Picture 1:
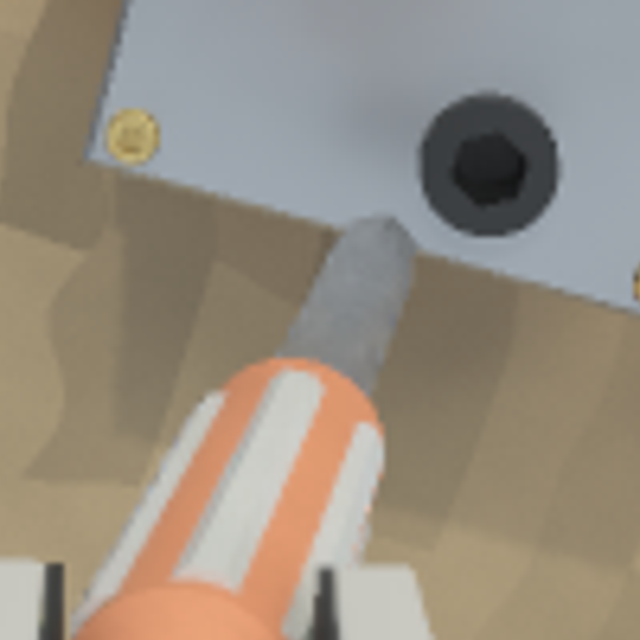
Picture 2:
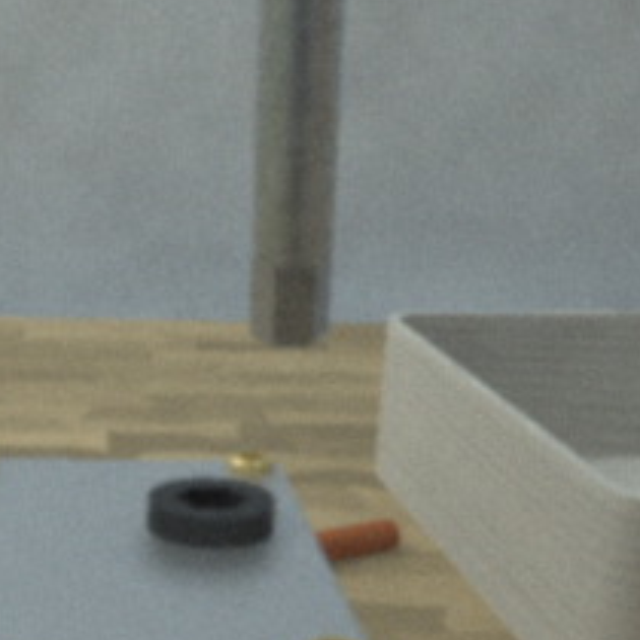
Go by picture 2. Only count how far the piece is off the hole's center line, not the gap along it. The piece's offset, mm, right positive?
8.6 mm
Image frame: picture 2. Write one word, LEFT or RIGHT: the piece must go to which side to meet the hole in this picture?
LEFT
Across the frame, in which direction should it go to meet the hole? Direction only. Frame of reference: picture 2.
left
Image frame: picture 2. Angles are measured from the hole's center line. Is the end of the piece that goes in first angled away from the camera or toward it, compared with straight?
away
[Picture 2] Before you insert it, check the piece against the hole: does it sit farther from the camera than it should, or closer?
Closer
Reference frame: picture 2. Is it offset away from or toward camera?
Toward
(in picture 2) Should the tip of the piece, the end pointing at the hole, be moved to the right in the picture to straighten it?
No
